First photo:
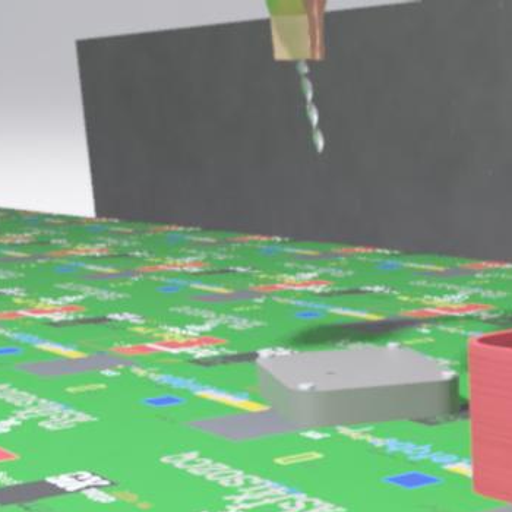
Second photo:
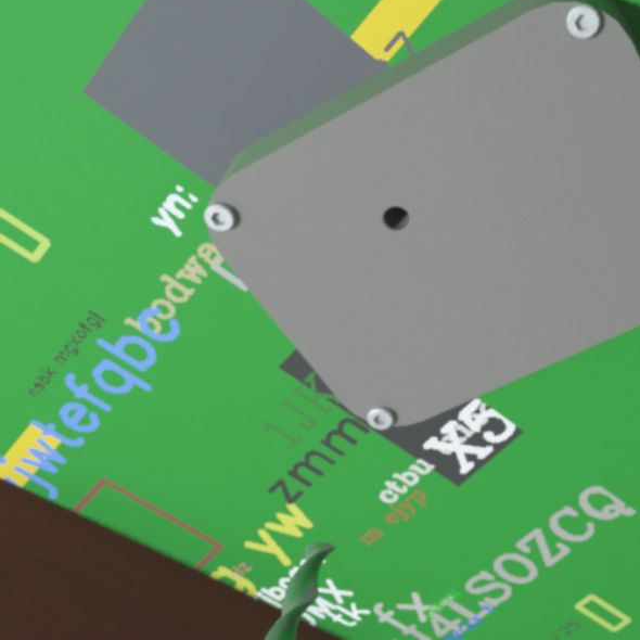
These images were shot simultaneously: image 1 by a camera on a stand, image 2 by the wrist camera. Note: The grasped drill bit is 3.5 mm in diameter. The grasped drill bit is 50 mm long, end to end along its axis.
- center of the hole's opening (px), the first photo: x=332, y=372
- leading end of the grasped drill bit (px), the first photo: x=320, y=152
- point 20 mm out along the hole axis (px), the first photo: x=329, y=320
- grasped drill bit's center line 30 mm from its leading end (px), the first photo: x=302, y=65
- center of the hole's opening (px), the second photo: x=396, y=219
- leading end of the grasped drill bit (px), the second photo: x=320, y=547
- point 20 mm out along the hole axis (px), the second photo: x=383, y=273
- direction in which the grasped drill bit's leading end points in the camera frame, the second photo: [0.07, -0.41, 0.91]
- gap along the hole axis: 8.1 cm
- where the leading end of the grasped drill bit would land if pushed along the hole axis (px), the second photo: x=396, y=222
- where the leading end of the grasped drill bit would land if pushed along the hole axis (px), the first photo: x=334, y=372

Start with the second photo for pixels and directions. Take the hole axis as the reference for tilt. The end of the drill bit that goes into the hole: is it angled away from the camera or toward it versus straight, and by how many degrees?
Away from the camera, 7°

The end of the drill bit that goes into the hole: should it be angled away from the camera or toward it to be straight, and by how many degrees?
Toward the camera, 7°

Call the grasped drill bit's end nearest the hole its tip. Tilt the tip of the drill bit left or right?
Left

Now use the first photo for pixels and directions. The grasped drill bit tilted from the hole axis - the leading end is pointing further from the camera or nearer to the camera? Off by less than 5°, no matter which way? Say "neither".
neither

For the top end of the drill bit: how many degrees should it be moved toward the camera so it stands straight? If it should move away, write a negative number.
-2°

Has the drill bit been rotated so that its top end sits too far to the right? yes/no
no
